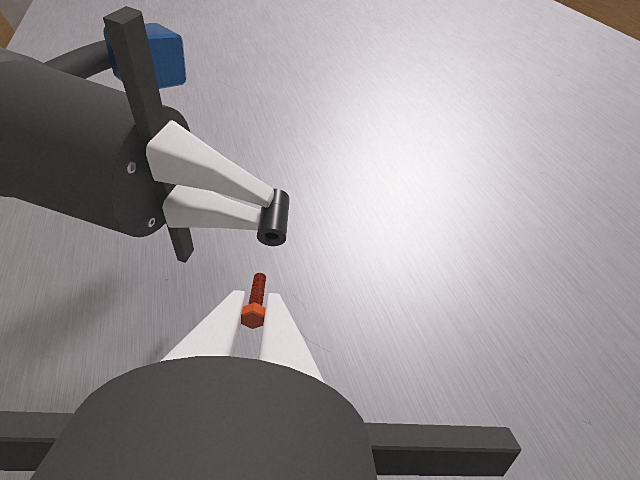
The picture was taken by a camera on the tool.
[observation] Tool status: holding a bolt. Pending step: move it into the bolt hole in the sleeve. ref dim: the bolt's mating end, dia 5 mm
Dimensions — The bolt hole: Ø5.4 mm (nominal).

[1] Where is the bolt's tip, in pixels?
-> x=260, y=277
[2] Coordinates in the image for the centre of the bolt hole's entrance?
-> x=271, y=237
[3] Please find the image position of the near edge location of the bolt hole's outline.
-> x=272, y=234
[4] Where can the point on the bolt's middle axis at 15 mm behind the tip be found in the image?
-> x=255, y=303
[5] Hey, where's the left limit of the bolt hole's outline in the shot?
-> x=265, y=236
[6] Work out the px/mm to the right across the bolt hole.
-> 2.3
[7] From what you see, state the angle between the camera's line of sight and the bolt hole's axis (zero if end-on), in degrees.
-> 53 degrees
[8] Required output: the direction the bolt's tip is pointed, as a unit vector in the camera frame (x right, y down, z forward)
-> [-0.05, -0.54, 0.84]
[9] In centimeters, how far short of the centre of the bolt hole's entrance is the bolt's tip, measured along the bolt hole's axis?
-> 2.0 cm
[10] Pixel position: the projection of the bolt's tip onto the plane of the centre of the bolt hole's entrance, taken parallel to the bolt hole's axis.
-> x=265, y=237
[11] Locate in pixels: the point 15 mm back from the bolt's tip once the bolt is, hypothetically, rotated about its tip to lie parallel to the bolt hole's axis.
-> x=255, y=312
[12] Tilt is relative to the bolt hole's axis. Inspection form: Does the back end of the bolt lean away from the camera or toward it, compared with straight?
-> The back end leans 21° toward the camera.
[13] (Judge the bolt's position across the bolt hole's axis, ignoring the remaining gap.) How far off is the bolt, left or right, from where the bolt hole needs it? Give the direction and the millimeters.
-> 3 mm left
